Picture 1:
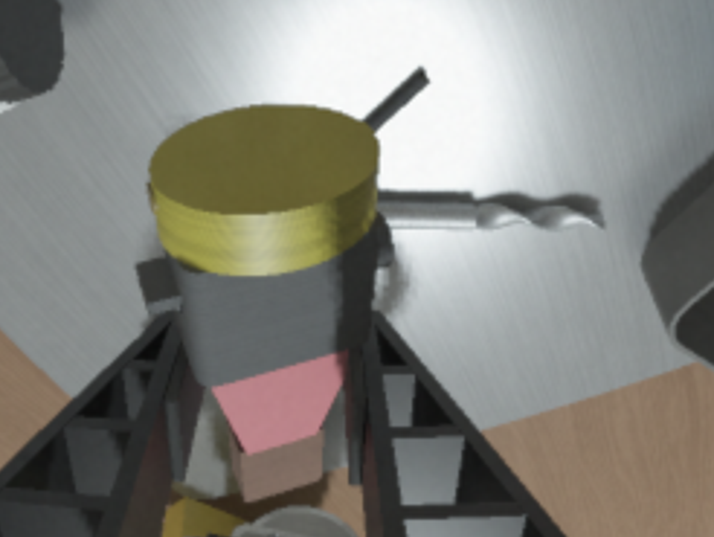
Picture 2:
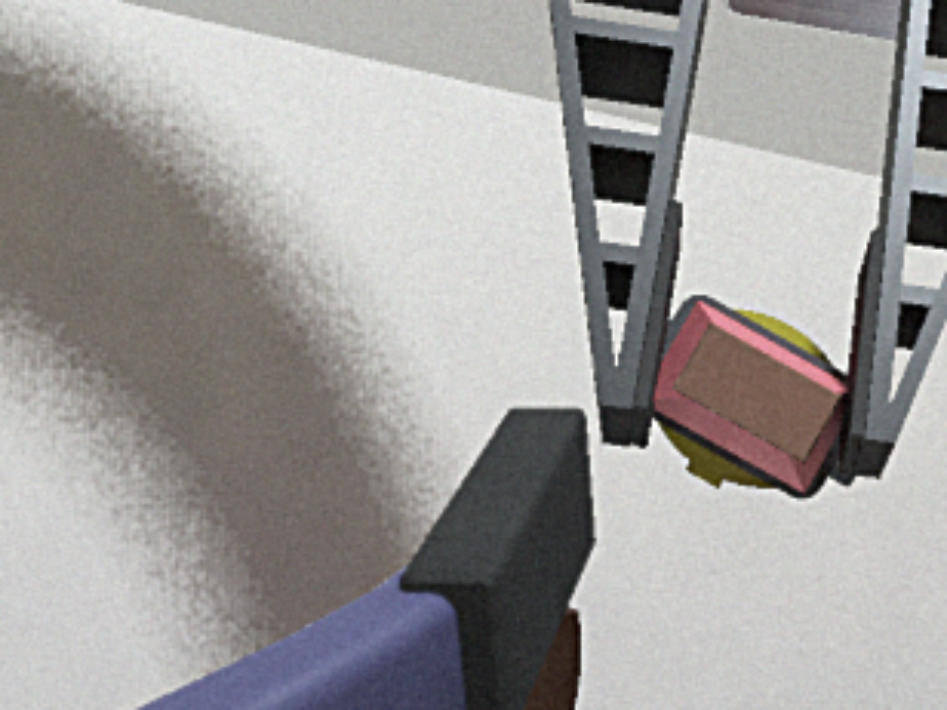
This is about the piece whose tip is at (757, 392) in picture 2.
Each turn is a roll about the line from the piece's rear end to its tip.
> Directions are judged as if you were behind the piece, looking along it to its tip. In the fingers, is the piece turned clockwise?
no
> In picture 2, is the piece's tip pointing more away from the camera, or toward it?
toward
